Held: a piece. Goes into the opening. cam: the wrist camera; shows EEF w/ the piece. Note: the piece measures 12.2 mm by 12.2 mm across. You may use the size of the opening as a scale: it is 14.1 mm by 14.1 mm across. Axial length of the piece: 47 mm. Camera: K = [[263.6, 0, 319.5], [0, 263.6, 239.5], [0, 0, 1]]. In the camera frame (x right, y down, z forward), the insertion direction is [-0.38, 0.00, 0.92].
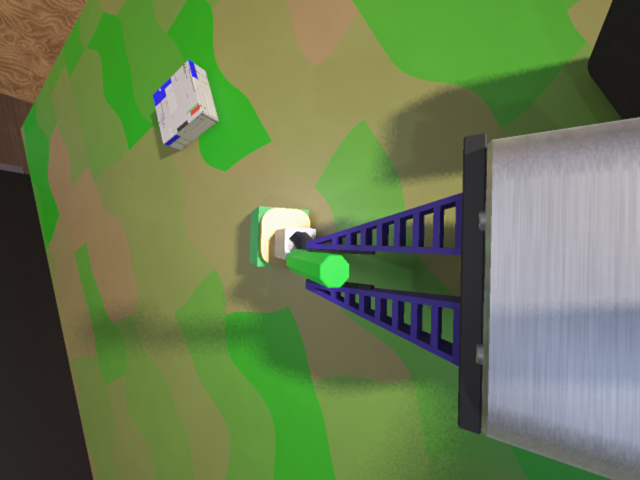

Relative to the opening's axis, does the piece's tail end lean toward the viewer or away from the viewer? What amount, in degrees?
1° away
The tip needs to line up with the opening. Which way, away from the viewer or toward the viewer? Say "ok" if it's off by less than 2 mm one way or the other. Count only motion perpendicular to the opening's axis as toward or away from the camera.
ok
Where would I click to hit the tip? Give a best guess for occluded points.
(297, 260)
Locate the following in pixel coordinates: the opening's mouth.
(300, 244)
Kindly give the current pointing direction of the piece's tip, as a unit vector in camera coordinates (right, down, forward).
[-0.39, -0.02, 0.92]
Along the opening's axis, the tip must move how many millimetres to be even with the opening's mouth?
0.3 mm
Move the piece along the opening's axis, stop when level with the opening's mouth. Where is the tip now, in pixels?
(297, 260)
